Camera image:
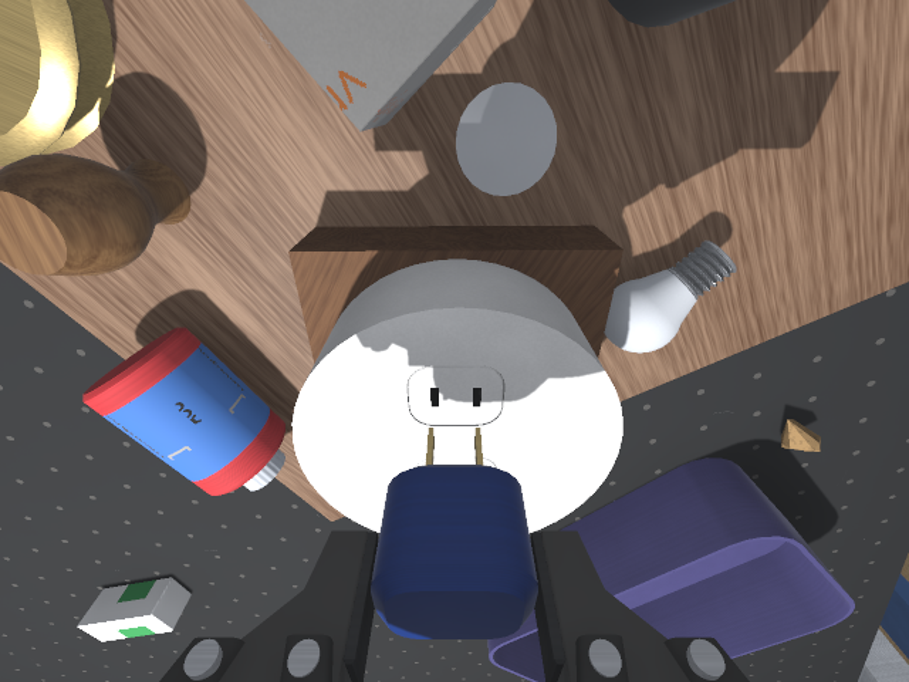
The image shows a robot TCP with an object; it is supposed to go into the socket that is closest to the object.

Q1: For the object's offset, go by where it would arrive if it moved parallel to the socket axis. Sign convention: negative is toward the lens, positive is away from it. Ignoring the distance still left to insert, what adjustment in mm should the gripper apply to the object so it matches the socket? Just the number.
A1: -3.3
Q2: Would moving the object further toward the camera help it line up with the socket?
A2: Yes
